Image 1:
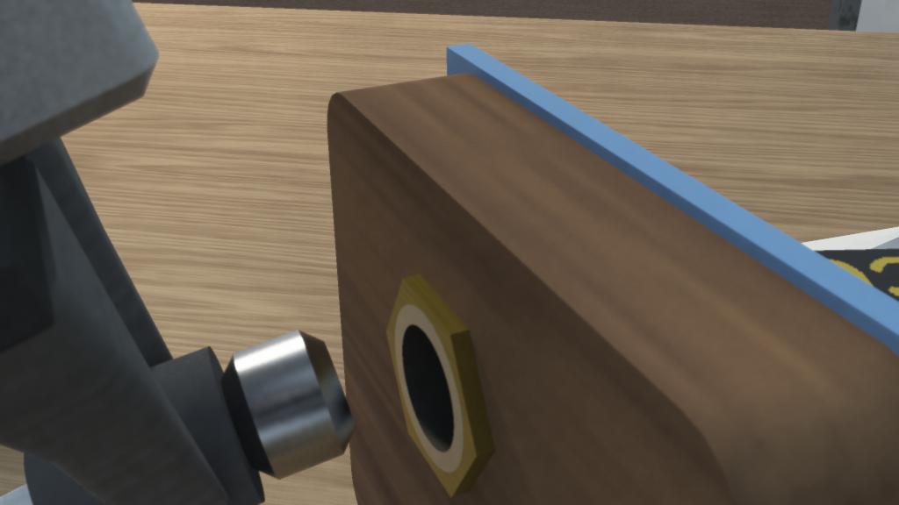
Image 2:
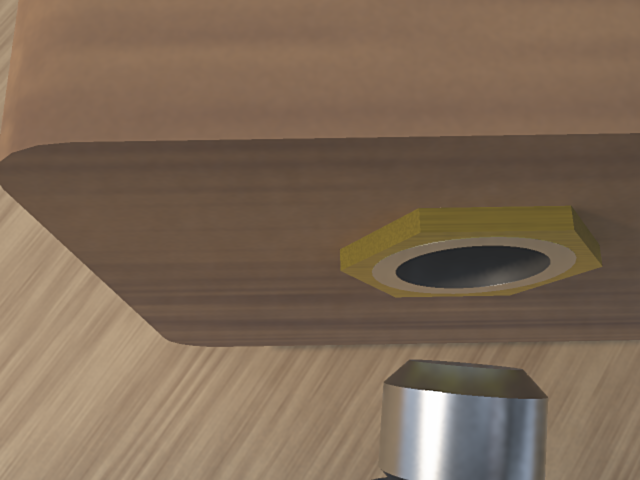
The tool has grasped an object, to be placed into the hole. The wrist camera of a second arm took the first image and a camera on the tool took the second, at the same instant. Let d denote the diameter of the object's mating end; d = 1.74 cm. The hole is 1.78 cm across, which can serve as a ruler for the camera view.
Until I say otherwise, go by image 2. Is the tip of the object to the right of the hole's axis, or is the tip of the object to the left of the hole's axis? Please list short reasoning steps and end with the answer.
Tip at (465, 364), hole at (471, 268)
Gap along the axis ≈ 11.6 mm
Pushed straight in, it lands at (457, 262)
Its miss has a component of 13.8 px to the left
Scale that way ≈ 8.84 px/mm
Offset = 13.8 / 8.84 = 1.6 mm
So: left
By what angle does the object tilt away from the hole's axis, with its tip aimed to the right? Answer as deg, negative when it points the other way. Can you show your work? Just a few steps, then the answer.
Tip at (465, 364)
10 mm back along its center line: (460, 459)
If it were straight, that would be at (472, 460)
The difference has a component of 12.8 px to the left
At about 9.65 px/mm, that's 12.8 / 9.65 = 1.3 mm
Its rear end leans asin(1.3 / 10) = 7° that way, so its tip points to the right
So: 7
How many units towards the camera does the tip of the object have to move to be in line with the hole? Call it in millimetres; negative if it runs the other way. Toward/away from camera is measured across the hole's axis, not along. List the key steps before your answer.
Image 2: tip at (465, 364), hole at (471, 268)
Image 1: tip at (339, 384), hole at (427, 388)
Let g be the gap along the axis, d the offset away from image 2's camera, and s the offset to the right in image 2
s ≈ -1.6 mm
In image 2 it looks 10.3 mm out along the axis: 0.96 g + 0.27 d = 10.3
In image 1 it looks -3.5 mm across the axis (down is positive): 0.89 d + 0.45 s = -3.5
Solving: g = 11.6 mm, d = -3.1 mm
So: -3.1
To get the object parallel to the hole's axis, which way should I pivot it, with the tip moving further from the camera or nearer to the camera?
further
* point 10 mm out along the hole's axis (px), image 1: (357, 407)
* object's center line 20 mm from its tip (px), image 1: (191, 440)
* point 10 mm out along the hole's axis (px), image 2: (478, 353)
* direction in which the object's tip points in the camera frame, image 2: [0.08, -0.99, 0.12]
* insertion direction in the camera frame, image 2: [-0.02, -0.95, 0.32]
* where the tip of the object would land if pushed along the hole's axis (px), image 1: (420, 362)
